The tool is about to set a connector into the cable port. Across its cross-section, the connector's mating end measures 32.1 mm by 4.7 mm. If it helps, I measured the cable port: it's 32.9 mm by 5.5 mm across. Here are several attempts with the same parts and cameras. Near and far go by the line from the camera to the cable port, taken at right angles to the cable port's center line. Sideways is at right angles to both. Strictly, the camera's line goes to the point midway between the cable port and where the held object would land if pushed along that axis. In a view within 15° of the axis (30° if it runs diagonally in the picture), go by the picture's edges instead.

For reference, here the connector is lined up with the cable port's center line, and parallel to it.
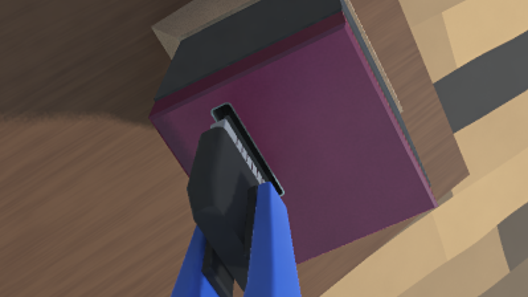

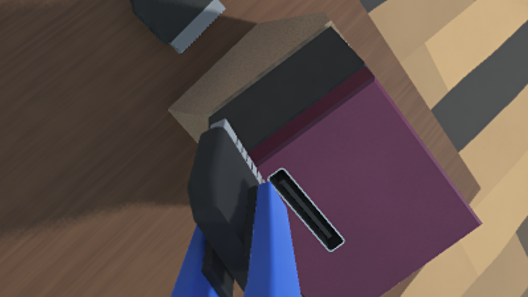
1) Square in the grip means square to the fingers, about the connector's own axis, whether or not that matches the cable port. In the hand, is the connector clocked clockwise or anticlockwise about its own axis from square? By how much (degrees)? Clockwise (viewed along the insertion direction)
0°
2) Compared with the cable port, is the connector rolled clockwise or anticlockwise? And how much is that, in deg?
9° clockwise
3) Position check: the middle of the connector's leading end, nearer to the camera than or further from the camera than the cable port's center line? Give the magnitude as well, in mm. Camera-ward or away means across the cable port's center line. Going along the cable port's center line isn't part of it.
25.5 mm nearer
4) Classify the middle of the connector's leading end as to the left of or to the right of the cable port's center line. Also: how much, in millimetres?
13.8 mm left
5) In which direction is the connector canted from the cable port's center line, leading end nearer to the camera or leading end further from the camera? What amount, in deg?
4° nearer
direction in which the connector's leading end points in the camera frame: [0.00, -0.35, 0.94]
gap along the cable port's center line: 12.9 mm

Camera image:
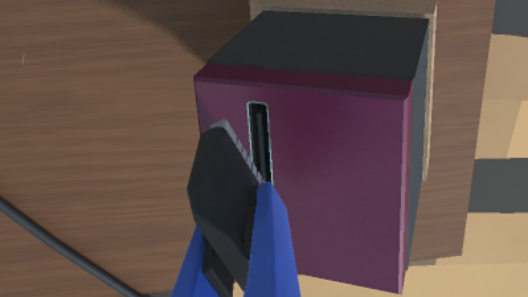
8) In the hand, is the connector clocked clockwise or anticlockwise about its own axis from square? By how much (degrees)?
0°
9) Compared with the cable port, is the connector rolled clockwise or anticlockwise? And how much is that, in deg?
24° anticlockwise
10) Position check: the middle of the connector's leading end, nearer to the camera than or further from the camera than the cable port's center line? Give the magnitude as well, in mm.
2.0 mm nearer
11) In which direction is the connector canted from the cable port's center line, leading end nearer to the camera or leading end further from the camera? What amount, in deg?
10° further
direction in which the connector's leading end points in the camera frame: [0.00, -0.35, 0.94]
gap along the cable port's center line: 10.8 mm

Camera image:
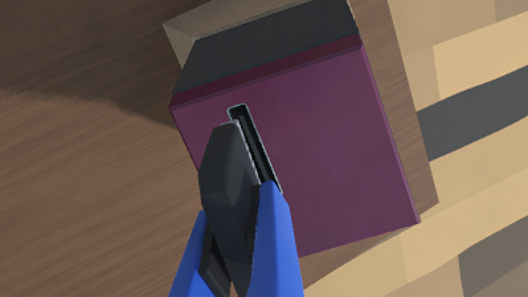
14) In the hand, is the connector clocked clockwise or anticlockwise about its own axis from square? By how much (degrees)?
10° clockwise
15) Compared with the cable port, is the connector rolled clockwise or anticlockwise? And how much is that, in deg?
2° clockwise
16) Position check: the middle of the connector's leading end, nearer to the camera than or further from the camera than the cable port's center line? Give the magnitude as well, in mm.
4.4 mm nearer
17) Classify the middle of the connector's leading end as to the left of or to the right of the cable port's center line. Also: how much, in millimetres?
1.4 mm left
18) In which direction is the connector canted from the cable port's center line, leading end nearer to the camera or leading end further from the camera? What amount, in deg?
4° further
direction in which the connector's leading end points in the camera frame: [0.02, -0.26, 0.96]
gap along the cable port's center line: 18.7 mm

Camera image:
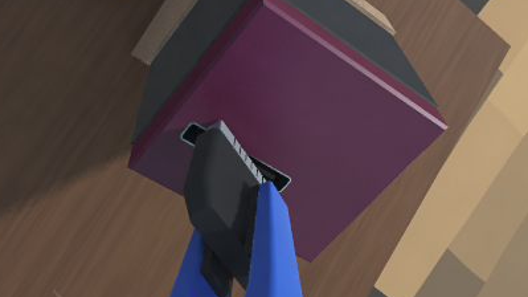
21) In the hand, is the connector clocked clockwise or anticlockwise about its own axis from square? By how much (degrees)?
4° anticlockwise
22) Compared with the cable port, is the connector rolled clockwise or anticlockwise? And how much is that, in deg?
21° clockwise
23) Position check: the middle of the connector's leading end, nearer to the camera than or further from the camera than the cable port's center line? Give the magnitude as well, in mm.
1.8 mm further
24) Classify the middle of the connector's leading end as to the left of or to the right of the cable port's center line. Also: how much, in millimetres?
2.5 mm right
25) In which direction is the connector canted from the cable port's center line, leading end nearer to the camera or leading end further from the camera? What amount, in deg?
5° further
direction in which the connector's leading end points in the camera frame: [0.00, -0.35, 0.94]
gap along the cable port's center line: 2.1 mm
